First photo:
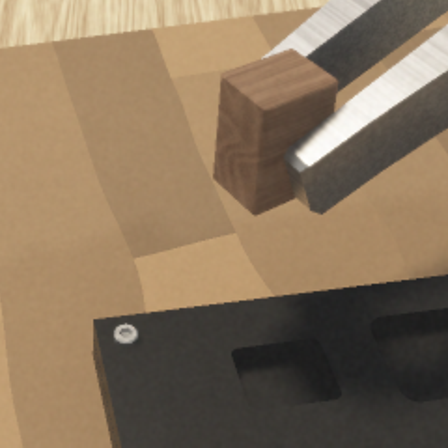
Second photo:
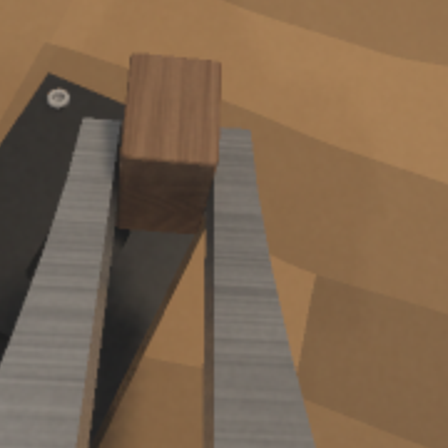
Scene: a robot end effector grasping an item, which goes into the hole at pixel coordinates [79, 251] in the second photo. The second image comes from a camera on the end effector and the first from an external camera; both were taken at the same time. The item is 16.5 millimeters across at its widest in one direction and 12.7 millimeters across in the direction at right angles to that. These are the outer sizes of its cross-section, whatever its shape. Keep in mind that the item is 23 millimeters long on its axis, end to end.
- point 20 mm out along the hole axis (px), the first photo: (297, 301)

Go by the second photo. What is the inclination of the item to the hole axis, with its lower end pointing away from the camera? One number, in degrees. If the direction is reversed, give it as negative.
2

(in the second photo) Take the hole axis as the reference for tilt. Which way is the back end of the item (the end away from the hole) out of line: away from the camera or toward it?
Toward it

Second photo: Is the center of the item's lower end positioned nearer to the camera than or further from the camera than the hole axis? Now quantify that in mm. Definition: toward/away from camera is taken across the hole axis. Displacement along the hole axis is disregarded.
4.9 mm nearer

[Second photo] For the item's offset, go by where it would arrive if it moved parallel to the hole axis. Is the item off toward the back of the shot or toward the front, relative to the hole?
Toward the front
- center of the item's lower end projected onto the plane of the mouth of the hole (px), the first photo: (250, 314)
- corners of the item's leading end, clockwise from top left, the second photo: (124, 134), (203, 141), (198, 235), (114, 229)
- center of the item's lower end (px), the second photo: (160, 183)
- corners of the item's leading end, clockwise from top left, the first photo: (210, 177), (280, 149), (325, 186), (254, 217)
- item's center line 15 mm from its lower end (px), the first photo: (275, 115)

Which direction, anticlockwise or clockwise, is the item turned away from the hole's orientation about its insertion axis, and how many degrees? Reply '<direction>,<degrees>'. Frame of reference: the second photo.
anticlockwise,22

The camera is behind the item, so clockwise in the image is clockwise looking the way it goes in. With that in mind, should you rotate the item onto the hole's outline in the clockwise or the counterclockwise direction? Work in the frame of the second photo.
Rotate it in the clockwise direction.
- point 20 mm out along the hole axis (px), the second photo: (73, 204)
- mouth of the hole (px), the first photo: (285, 373)
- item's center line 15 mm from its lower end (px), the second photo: (168, 136)
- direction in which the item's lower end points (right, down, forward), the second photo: [-0.14, 0.49, 0.86]
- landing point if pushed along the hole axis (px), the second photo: (155, 271)
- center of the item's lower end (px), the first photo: (267, 182)

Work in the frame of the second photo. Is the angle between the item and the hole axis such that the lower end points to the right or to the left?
left

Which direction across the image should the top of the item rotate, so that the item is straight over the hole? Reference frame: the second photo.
Left

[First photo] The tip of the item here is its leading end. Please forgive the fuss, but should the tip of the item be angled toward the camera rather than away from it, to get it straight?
No

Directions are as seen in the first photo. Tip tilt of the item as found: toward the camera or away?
As found, the tip is tilted 3° toward the camera.
